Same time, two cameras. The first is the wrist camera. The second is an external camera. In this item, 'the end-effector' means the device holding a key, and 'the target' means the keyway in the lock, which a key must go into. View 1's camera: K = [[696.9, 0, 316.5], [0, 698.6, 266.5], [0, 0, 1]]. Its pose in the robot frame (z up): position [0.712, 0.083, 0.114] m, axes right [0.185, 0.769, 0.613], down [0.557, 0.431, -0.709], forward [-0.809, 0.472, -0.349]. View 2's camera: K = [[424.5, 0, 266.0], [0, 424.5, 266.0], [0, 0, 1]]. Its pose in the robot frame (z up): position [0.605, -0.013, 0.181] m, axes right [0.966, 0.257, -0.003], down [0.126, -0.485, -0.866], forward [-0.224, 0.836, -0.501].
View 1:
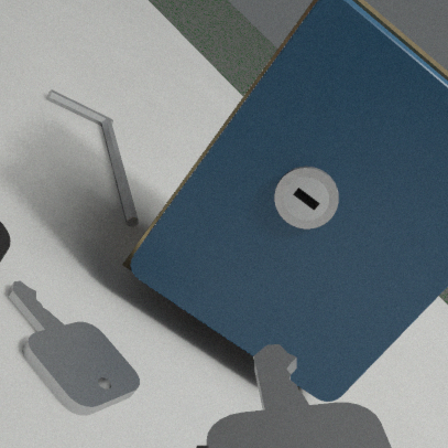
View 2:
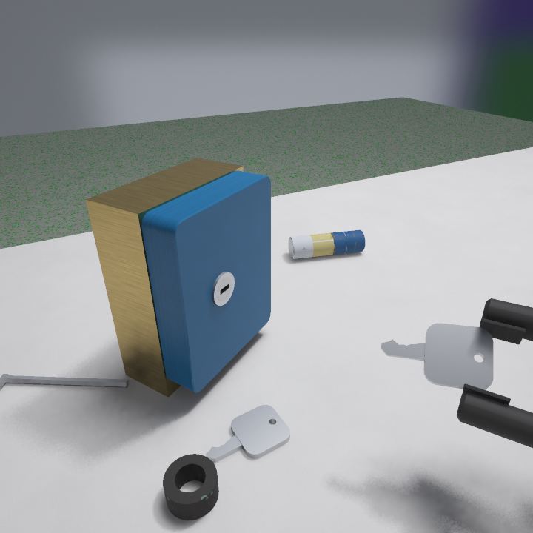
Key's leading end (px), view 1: [273, 350]
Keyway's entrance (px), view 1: [306, 199]
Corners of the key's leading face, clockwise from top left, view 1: [266, 345], [279, 344], [279, 355], [266, 356]
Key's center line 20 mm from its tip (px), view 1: [290, 422]
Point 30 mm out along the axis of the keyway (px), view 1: [300, 236]
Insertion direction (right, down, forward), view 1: [0.04, -0.41, 0.91]
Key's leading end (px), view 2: [381, 346]
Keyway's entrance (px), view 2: [224, 289]
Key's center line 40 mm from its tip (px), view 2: [479, 358]
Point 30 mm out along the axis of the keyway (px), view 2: [271, 305]
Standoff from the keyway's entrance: 89.1 mm
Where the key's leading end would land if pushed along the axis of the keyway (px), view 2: [222, 290]
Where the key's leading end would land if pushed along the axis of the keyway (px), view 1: [301, 193]
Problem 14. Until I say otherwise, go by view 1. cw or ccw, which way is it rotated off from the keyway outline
ccw
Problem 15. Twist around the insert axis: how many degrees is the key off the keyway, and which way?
36°, counterclockwise
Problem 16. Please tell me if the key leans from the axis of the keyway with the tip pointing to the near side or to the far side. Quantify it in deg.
Near side, 1°
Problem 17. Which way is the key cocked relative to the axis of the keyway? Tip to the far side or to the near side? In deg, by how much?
Near side, 1°
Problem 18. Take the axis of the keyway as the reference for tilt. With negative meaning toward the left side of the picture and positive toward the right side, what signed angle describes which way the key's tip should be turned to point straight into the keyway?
+14°
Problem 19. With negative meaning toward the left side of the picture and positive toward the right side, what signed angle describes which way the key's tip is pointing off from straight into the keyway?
-14°
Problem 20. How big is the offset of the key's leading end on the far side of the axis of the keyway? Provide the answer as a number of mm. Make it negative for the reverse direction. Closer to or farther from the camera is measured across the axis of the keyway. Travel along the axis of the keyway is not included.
-1.4
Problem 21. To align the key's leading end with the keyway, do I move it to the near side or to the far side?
Far side
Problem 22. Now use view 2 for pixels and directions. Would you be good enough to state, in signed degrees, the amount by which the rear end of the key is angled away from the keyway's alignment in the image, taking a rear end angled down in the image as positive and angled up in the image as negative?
-12°
